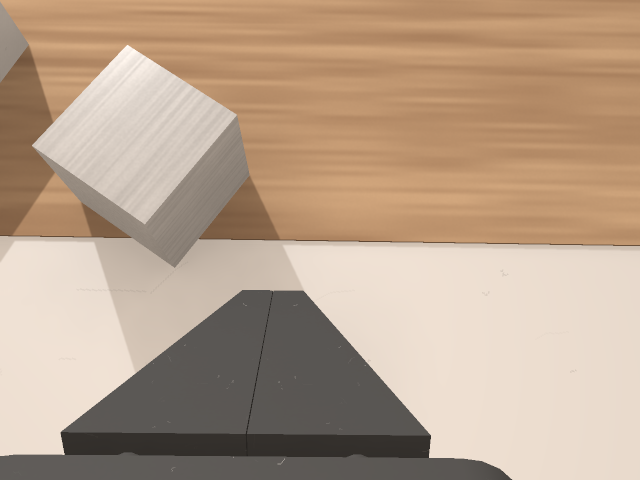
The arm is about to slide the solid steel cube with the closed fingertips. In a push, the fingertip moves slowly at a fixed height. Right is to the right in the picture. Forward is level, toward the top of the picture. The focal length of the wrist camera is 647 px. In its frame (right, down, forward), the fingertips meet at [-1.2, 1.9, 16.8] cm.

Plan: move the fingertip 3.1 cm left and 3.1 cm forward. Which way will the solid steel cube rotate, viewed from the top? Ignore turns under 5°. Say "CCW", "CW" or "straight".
CW
